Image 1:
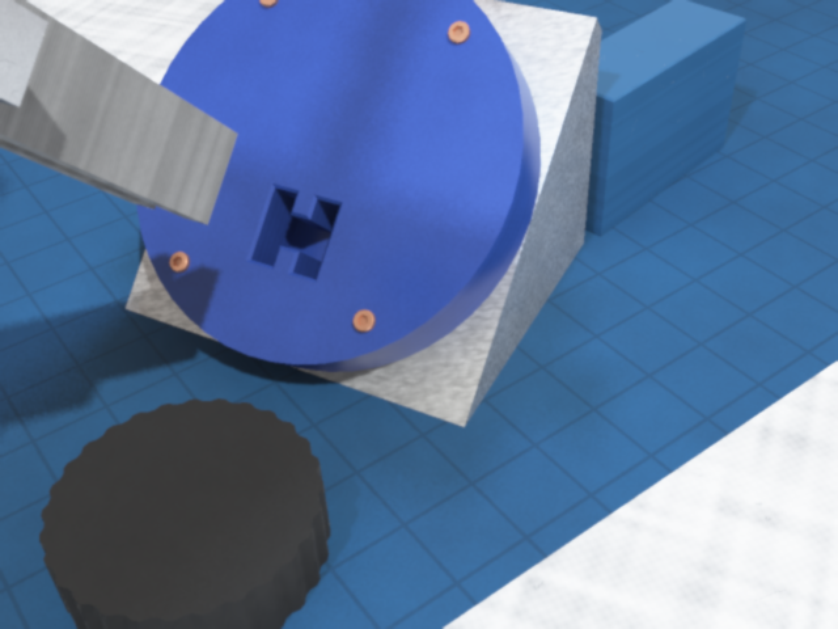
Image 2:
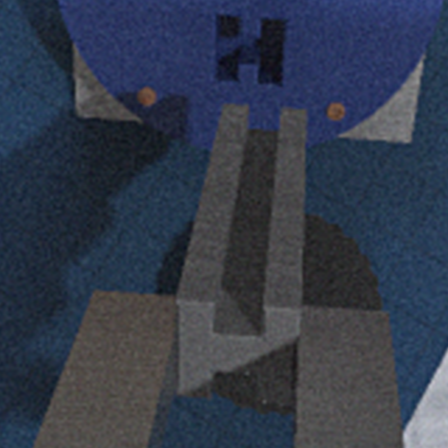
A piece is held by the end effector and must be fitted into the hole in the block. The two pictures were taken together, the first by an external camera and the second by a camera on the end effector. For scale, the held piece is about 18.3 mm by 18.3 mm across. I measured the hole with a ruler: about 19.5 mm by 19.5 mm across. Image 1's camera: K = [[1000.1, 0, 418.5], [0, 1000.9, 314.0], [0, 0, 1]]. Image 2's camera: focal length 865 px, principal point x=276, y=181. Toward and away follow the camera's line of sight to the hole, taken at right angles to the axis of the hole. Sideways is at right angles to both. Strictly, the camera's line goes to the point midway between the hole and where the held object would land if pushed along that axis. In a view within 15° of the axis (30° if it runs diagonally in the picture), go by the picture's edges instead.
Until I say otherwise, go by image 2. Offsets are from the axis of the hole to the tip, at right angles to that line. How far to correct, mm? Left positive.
7.4 mm
